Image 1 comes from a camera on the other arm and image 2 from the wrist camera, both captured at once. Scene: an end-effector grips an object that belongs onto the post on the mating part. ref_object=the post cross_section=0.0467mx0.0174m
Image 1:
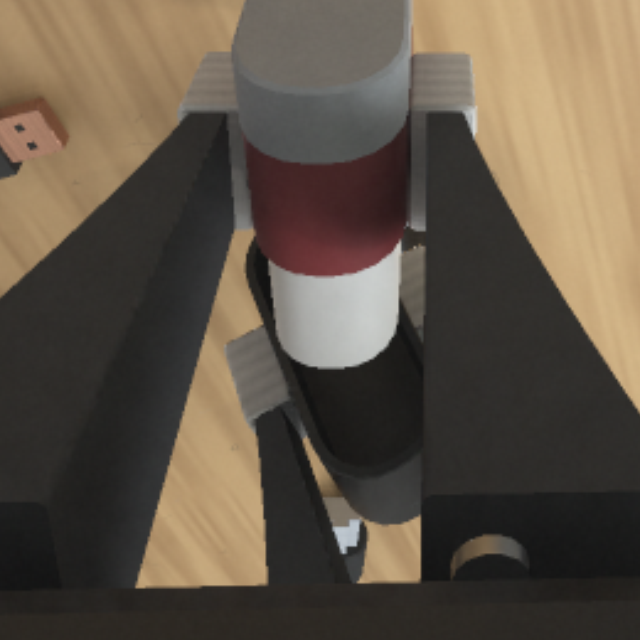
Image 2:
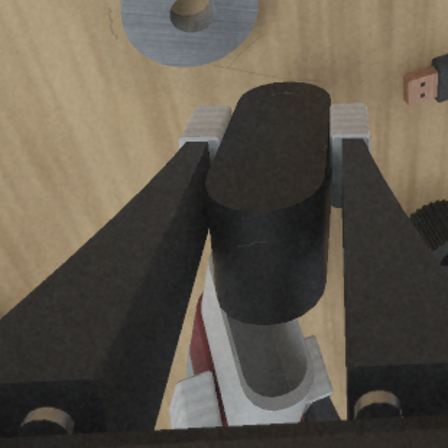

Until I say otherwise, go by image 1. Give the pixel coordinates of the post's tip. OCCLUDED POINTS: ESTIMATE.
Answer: (346, 234)
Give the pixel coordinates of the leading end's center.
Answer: (337, 323)
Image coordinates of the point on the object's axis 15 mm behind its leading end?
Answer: (353, 357)
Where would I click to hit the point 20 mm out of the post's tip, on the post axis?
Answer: (350, 316)
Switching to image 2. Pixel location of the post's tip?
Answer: (258, 311)
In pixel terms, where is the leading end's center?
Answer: (281, 232)
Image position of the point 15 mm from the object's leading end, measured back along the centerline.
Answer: (278, 178)
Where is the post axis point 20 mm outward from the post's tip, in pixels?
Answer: (270, 258)
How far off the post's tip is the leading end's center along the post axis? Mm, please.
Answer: 25.3 mm
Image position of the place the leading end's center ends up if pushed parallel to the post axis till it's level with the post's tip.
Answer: (264, 299)
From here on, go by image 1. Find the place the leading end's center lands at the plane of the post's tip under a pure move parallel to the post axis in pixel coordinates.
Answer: (331, 221)
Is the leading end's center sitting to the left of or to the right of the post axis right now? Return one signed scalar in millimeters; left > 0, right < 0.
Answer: 2.2
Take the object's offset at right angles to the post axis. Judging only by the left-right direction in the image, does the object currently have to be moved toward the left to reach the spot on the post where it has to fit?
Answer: No
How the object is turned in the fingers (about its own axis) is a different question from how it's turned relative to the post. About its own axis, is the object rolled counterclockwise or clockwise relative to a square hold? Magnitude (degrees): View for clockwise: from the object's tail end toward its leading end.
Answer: Clockwise, 2°
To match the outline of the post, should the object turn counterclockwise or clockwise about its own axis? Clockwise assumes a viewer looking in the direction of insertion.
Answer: Counterclockwise
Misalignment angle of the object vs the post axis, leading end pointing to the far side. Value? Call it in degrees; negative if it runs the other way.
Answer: -13
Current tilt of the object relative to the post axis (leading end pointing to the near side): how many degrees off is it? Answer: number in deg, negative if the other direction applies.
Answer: 13
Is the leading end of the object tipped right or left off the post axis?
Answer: Left
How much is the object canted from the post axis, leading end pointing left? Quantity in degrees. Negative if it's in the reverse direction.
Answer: 9
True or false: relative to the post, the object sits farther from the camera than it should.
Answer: True
